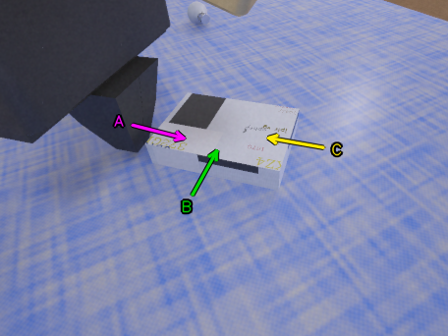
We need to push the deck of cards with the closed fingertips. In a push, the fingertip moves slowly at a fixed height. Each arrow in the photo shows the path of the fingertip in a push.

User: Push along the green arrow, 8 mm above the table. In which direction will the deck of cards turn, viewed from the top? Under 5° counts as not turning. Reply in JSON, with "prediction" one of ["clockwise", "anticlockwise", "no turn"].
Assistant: {"prediction": "no turn"}
